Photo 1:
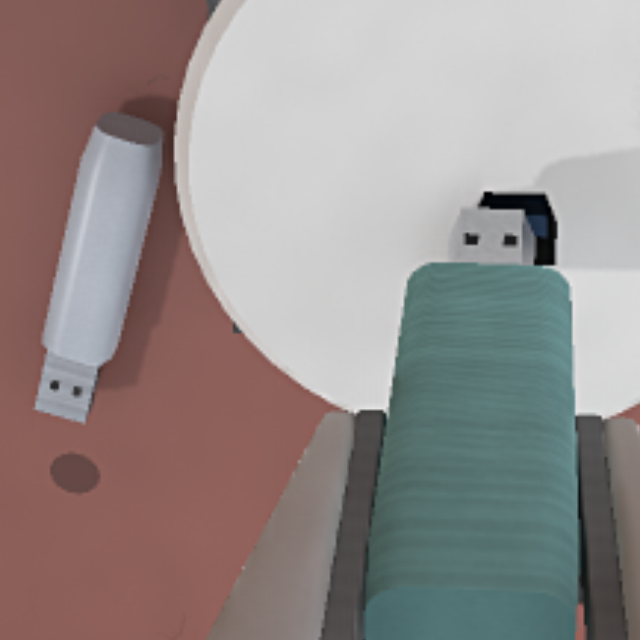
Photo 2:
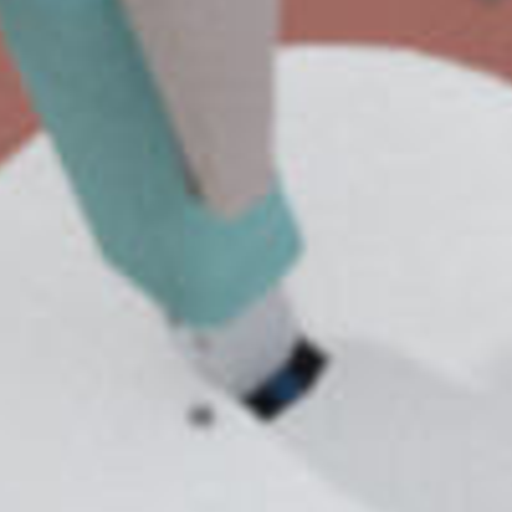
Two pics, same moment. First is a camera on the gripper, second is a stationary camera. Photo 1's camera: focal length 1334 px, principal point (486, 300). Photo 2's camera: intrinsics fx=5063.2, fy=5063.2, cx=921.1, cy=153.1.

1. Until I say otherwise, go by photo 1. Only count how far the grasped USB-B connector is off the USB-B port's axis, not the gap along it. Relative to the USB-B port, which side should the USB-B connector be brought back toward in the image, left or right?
Right
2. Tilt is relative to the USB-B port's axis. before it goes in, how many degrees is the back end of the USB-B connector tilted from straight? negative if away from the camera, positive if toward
-6.4°
